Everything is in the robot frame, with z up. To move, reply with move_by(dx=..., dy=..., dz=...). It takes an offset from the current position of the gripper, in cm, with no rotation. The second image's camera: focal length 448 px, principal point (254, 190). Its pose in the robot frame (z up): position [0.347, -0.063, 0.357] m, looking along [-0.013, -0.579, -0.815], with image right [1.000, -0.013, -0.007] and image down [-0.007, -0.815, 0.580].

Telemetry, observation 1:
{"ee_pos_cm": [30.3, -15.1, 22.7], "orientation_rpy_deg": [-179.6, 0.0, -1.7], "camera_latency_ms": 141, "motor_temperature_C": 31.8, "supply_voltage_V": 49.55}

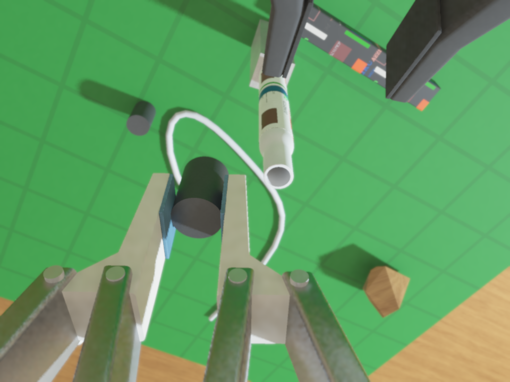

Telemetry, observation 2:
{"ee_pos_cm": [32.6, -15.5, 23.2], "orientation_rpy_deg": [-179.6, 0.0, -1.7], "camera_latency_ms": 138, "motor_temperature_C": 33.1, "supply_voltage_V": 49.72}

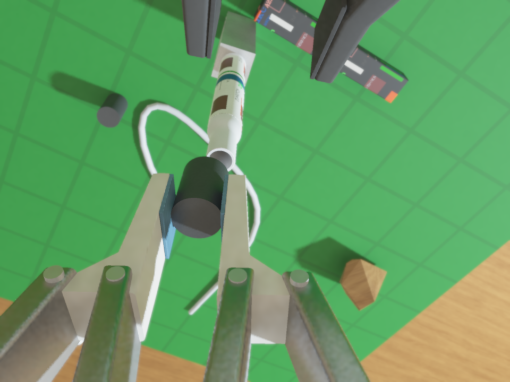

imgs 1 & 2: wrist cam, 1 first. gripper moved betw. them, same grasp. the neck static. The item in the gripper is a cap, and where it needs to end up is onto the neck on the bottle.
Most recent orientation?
[-179.6, 0.0, -1.7]
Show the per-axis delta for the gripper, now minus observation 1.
[2.3, -0.4, 0.5]
